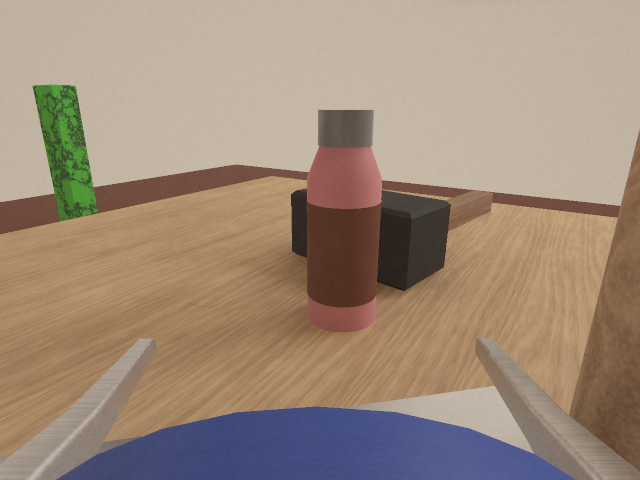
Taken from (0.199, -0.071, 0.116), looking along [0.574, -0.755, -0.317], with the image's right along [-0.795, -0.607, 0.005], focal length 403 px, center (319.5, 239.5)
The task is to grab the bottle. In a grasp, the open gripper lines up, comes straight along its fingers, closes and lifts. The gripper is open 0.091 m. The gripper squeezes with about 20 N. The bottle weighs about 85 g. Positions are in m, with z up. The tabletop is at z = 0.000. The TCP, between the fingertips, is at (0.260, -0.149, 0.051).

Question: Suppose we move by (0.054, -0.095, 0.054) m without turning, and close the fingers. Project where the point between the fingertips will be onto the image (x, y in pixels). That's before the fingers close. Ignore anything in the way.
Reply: (348, 129)

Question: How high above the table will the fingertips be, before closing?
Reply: 0.105 m

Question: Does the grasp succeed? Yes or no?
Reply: Yes

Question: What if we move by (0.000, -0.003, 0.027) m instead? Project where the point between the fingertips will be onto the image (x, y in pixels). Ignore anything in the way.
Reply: (324, 254)

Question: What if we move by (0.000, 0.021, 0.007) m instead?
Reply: (262, 358)
